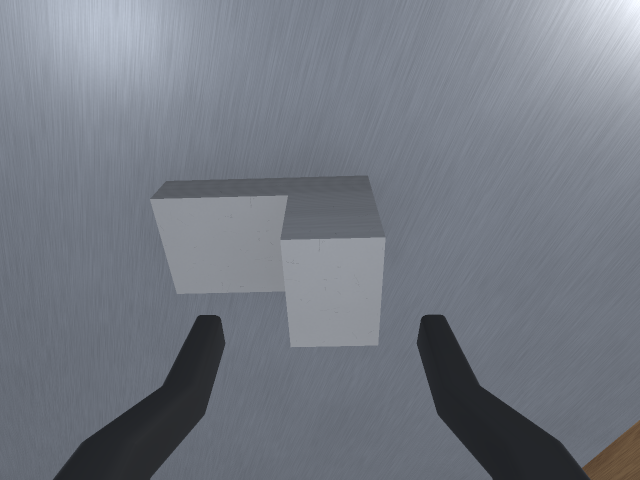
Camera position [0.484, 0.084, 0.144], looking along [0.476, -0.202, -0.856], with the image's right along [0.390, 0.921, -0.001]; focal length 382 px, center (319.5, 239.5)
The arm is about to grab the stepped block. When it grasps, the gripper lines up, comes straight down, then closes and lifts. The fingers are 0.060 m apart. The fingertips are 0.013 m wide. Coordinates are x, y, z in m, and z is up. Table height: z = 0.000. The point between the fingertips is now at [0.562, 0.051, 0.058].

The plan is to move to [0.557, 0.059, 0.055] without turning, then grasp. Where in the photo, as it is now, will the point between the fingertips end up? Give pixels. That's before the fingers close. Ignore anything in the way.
[339, 306]

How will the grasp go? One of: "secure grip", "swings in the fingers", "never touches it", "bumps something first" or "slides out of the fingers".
never touches it

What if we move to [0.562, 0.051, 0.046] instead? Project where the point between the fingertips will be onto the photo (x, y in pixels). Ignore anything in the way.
[320, 305]

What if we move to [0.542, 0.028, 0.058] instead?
[221, 307]
